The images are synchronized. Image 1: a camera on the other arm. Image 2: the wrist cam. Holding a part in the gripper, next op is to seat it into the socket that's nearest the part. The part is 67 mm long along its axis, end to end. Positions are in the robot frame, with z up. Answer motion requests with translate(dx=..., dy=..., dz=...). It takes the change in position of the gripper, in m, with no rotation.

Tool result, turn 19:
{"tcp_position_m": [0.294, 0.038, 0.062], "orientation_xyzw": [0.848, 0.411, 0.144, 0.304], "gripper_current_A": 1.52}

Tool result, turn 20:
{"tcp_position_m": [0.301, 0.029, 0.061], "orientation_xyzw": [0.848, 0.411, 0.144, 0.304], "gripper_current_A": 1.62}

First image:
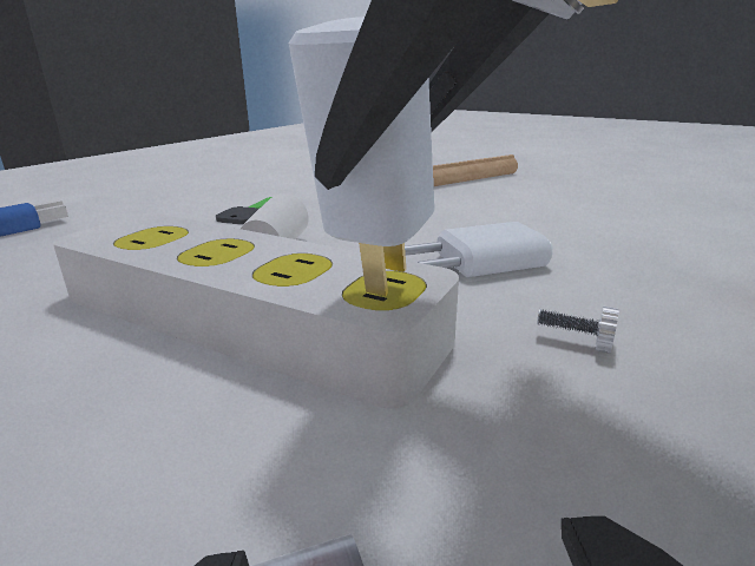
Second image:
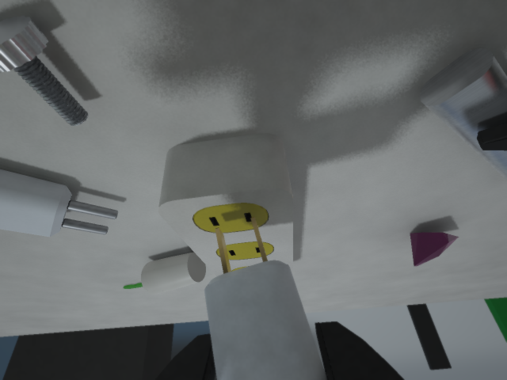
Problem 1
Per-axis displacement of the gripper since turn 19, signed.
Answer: [0.007, -0.009, -0.001]
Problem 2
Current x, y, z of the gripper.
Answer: [0.301, 0.029, 0.061]
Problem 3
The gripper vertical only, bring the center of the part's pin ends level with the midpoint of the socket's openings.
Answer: translate(dx=0.000, dy=0.000, dz=-0.004)
